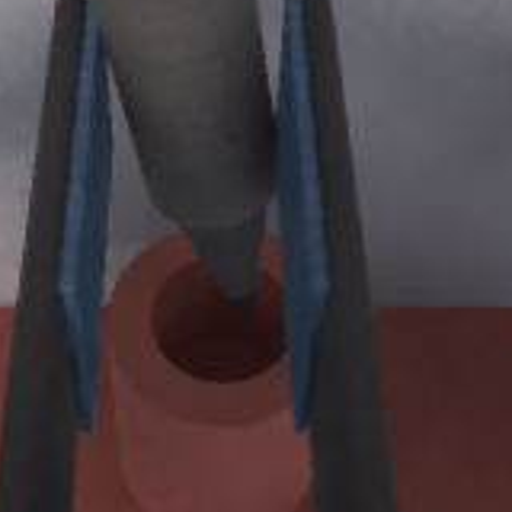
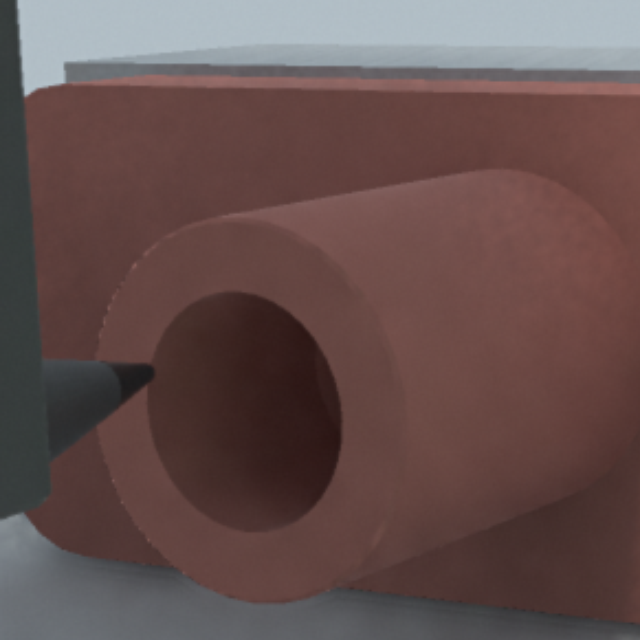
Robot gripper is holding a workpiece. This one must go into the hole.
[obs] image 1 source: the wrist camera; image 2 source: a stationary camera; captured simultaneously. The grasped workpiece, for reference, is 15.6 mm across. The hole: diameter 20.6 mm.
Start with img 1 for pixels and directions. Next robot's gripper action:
Tilt the workpiece's back end 9° right, pivoting on its leading end. Move the workpiece 3.0 mm left and 4.5 mm to the far side. Then guide it straight in.
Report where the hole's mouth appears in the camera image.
(222, 317)
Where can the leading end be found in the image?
(244, 313)
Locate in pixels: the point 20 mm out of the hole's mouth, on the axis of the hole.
(225, 235)
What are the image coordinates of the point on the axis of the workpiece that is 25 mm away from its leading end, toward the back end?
(219, 200)
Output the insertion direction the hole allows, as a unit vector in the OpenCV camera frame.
[0.00, 0.68, 0.74]
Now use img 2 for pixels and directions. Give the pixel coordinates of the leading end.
(146, 372)
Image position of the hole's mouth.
(242, 412)
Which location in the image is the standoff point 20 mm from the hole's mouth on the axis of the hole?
(79, 458)
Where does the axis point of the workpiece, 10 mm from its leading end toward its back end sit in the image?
(78, 395)
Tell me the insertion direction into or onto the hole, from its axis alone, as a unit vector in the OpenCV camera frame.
[0.45, -0.11, 0.88]
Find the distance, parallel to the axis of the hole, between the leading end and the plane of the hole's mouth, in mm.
8.6 mm
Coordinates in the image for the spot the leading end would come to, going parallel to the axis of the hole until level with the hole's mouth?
(214, 355)
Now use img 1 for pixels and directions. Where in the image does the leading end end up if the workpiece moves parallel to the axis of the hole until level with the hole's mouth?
(242, 346)
